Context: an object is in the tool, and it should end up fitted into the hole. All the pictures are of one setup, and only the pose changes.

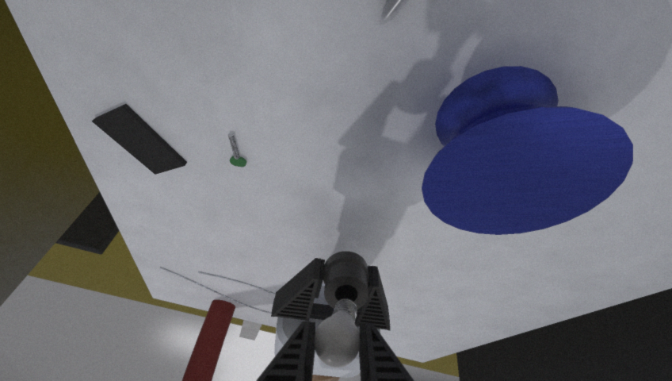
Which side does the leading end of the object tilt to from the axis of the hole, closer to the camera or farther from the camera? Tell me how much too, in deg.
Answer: 8 deg farther
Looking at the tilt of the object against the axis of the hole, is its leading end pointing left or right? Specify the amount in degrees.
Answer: 10 deg right
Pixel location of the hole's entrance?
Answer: (346, 294)
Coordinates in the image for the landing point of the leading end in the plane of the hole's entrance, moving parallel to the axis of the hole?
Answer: (346, 300)
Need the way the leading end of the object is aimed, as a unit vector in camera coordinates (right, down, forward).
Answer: [0.20, -0.20, 0.96]
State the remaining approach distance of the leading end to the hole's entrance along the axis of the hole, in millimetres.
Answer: 6 mm

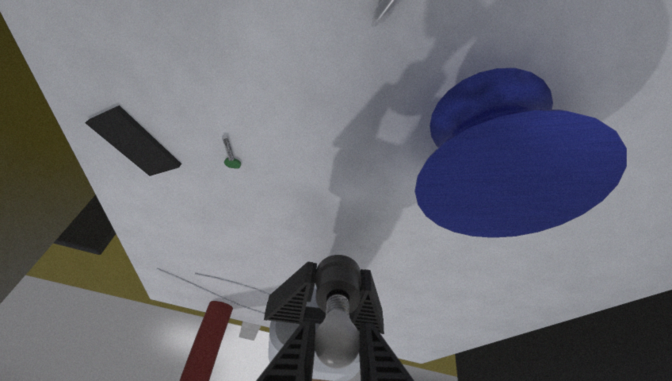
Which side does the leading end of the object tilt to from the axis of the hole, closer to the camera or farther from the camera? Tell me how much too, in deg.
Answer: 0 deg
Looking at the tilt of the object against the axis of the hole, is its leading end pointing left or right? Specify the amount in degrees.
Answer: 0 deg
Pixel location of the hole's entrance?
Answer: (337, 298)
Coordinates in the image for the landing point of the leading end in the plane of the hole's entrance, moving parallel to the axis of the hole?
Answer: (337, 298)
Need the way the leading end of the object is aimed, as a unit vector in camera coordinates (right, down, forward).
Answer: [0.02, -0.34, 0.94]
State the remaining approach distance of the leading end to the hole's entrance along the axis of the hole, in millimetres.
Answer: 3 mm

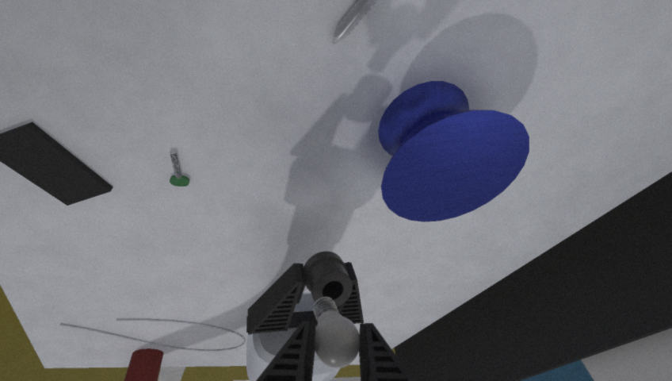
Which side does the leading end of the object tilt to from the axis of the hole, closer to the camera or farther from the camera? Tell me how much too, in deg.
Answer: 0 deg
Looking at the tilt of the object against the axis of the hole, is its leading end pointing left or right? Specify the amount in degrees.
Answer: 0 deg
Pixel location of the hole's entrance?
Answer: (332, 290)
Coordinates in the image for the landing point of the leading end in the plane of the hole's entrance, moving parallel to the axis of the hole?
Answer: (318, 292)
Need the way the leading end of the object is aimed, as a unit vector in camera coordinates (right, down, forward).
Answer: [-0.28, -0.27, 0.92]
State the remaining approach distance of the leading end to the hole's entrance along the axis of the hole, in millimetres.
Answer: 12 mm
